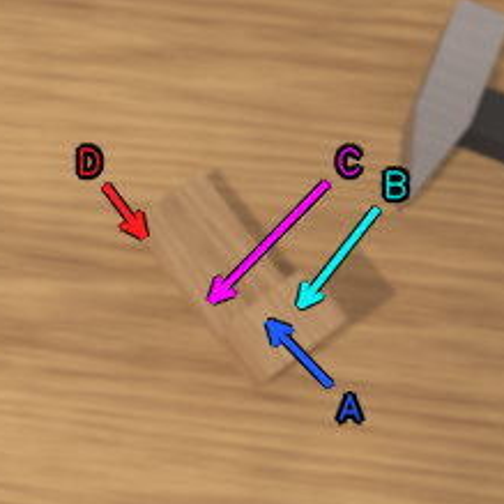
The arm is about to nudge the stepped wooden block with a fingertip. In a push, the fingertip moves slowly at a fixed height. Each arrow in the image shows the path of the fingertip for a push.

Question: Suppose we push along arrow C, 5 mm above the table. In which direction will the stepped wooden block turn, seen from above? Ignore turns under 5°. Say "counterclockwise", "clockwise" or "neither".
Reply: counterclockwise
